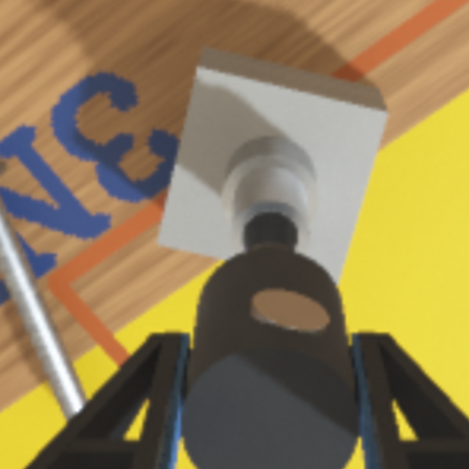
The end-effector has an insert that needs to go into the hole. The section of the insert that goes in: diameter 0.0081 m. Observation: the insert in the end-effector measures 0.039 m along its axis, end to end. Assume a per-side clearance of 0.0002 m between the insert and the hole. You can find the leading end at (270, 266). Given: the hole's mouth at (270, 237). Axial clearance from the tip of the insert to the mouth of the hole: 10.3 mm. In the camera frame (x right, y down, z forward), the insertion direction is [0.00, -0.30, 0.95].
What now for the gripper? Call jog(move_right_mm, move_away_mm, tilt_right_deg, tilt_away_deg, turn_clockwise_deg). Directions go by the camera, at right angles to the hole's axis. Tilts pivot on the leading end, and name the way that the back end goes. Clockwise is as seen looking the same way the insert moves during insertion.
jog(0.0, 0.0, 0, 0, 0)

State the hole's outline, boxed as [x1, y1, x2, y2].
[242, 212, 297, 263]

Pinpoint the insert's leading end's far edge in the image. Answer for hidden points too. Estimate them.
(270, 291)

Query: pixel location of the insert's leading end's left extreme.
(243, 266)

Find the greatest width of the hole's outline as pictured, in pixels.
56 px

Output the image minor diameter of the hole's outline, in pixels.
51 px

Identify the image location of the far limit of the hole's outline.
(270, 263)

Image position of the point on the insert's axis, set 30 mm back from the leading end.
(270, 379)

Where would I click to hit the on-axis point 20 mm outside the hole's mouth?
(270, 298)

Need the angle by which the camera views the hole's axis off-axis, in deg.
23 deg

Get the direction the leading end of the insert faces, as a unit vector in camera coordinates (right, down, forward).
[0.00, -0.30, 0.95]

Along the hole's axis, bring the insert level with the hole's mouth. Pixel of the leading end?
(270, 237)

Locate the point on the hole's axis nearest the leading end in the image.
(270, 266)
